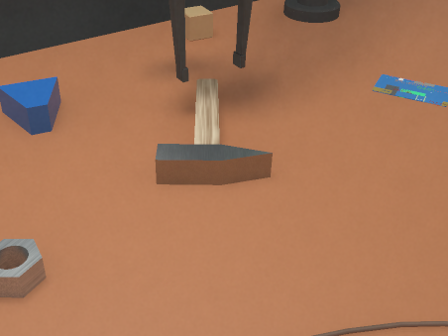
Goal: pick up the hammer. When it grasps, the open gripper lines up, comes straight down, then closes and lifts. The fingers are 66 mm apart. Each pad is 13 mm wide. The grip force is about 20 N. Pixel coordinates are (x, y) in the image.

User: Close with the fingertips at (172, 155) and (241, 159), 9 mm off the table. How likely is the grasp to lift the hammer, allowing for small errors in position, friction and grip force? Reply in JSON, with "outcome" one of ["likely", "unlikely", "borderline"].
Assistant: {"outcome": "borderline"}
